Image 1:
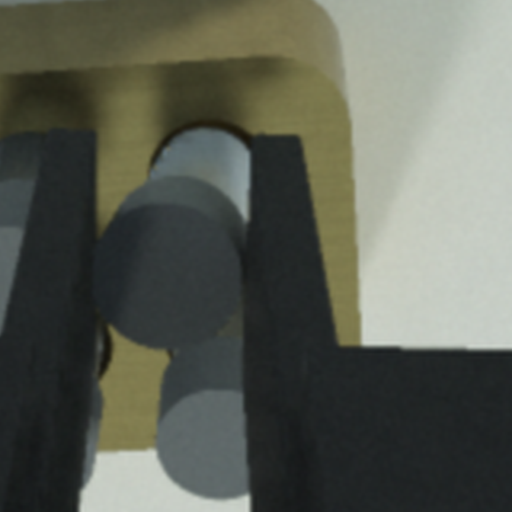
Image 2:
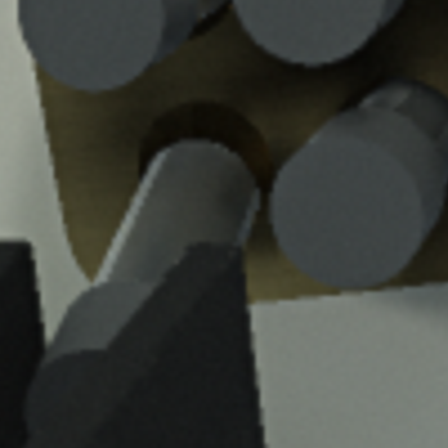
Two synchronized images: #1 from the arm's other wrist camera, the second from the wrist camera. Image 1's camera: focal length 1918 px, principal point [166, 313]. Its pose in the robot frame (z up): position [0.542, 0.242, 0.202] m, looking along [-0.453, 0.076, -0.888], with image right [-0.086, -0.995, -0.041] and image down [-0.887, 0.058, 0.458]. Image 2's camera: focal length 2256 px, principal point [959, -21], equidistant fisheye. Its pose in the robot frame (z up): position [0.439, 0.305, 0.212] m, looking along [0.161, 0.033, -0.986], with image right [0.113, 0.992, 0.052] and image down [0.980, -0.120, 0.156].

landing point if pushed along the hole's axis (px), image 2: [210, 182]
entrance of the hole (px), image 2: [205, 170]
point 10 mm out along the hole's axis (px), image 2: [170, 202]

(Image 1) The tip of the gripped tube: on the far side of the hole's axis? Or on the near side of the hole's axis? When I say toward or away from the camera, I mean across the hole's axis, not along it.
near side

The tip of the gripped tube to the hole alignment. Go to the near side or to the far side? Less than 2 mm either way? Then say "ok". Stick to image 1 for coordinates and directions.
ok

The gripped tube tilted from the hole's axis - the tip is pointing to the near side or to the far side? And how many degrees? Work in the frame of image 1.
11° to the far side
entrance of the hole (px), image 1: [210, 178]
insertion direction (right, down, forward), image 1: [0.04, -0.46, 0.89]

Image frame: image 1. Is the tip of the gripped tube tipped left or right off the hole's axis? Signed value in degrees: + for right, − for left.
+4

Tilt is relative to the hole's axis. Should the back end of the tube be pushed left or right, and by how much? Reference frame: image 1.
Right, 4°
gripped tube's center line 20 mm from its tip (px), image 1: [185, 228]
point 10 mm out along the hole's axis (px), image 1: [207, 224]
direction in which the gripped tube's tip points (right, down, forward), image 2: [-0.12, -0.35, 0.93]
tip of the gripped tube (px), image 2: [203, 188]
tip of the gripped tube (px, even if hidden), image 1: [206, 177]
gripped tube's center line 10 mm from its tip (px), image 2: [178, 246]
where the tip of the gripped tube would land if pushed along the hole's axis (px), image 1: [206, 168]

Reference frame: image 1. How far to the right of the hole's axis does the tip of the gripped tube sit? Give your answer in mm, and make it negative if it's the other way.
-0.3

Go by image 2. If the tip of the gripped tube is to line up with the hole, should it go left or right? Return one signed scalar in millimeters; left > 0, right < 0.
+0.3
